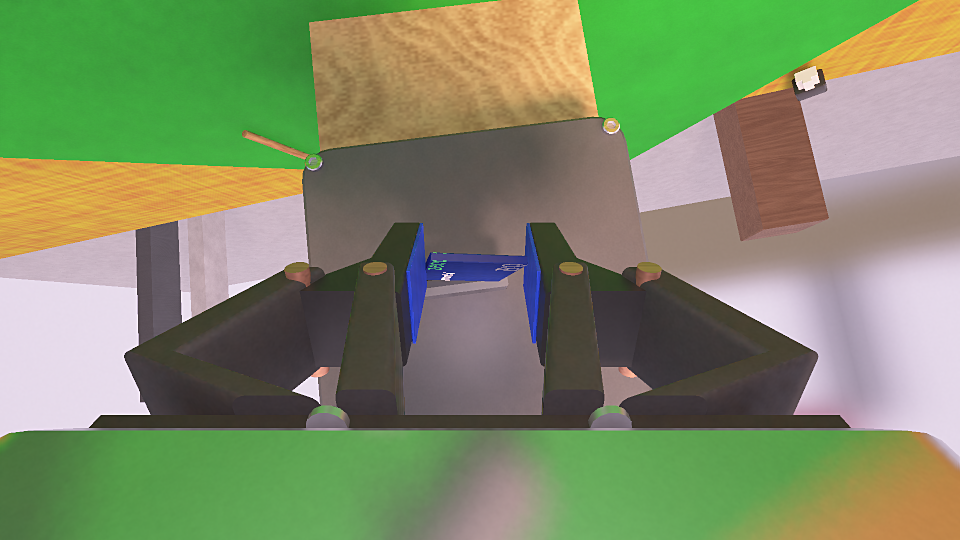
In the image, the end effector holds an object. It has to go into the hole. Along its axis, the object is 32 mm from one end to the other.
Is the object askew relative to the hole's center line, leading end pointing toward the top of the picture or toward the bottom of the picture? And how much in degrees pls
down, 1°
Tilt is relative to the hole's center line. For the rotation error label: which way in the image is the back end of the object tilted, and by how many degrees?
Right, 11°
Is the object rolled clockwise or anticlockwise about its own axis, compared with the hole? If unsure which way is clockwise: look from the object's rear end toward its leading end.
clockwise
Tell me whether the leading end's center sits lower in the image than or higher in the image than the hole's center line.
lower
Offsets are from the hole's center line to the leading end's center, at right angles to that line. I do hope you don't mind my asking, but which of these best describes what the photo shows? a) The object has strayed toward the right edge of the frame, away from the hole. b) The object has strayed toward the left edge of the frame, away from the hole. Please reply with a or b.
a
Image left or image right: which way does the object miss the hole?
Image right
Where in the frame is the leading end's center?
(460, 277)
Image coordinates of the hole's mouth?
(458, 277)
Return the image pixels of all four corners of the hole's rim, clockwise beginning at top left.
(417, 276), (497, 266), (499, 278), (418, 289)
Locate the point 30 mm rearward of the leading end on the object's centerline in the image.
(478, 259)
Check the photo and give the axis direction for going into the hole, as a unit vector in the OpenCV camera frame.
[-0.01, 0.14, 0.99]
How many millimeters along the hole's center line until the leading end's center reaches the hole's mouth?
Unclear when looking along the axis: roughly 2 to 18 mm. A look from the side would settle it.
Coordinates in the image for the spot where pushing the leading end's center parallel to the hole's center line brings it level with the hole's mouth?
(460, 279)
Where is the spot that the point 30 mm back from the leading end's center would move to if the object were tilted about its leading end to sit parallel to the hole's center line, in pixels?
(455, 261)
